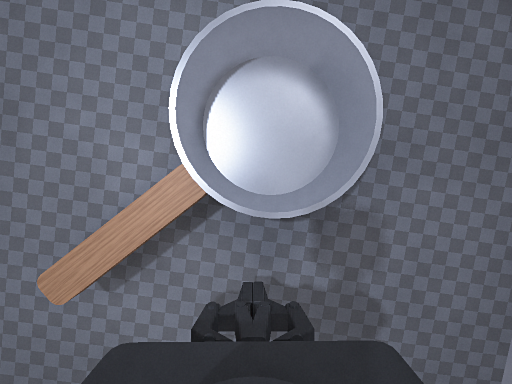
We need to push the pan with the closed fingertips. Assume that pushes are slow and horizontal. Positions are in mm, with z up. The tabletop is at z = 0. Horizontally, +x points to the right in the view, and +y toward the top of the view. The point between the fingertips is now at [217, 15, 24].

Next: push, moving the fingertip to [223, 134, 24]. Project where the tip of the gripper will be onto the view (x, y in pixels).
[262, 103]

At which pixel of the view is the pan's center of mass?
[260, 133]

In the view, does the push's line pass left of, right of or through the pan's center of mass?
Through it

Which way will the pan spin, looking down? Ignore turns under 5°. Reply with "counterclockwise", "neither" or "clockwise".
neither

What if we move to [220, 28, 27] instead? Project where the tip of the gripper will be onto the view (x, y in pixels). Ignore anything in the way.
[257, 273]

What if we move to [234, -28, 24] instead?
[278, 353]

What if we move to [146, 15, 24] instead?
[142, 291]
